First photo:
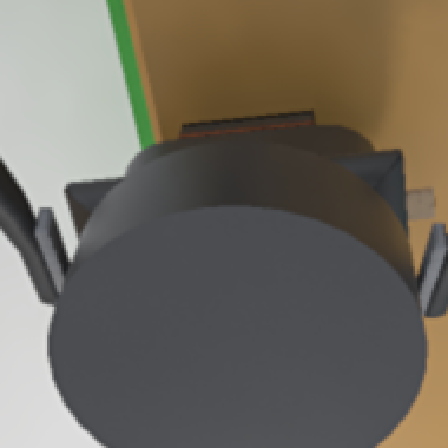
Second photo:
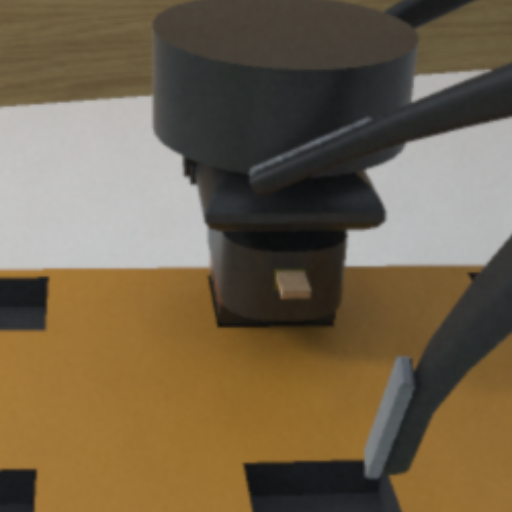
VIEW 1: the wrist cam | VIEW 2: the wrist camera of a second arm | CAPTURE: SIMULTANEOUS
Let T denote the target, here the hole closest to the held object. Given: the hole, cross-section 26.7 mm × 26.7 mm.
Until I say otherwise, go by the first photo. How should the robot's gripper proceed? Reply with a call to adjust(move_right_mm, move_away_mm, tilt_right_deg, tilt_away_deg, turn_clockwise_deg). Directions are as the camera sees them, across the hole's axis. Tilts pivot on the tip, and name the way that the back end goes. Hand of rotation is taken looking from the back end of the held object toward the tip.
adjust(0.1, 0.2, 0, 0, 0)
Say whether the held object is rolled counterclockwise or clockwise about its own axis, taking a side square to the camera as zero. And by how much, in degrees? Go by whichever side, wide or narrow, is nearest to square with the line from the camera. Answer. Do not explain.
counterclockwise, 13.1°
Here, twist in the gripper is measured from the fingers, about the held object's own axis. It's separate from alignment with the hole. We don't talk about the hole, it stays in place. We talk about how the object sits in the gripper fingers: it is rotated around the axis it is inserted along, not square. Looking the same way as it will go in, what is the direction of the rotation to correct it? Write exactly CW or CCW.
CW
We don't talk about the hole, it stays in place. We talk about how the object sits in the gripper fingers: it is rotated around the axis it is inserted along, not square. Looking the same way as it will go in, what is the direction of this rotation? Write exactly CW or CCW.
CCW
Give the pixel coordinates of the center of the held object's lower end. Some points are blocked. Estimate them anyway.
x=256, y=176
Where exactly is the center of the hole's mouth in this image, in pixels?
x=256, y=176
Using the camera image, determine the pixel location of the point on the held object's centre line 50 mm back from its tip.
x=243, y=317
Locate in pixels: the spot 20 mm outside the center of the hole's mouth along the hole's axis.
x=252, y=224
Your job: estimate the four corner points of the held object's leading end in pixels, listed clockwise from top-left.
x=185, y=127, x=309, y=114, x=323, y=222, x=207, y=233
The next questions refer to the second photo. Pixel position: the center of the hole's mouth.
x=269, y=299
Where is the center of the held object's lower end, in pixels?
x=269, y=298
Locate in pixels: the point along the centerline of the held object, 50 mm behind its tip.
x=282, y=86
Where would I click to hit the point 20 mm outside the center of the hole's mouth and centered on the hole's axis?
x=273, y=220
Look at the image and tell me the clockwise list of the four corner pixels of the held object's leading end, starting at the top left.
x=212, y=276, x=314, y=275, x=331, y=323, x=221, y=324
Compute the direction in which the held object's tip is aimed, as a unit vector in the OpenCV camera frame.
[-0.04, 0.84, 0.54]
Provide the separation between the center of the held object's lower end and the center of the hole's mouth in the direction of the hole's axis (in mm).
0.2 mm
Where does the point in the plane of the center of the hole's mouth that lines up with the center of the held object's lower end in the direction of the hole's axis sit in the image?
x=269, y=299
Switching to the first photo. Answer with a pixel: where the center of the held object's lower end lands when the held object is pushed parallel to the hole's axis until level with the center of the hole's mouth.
x=256, y=175
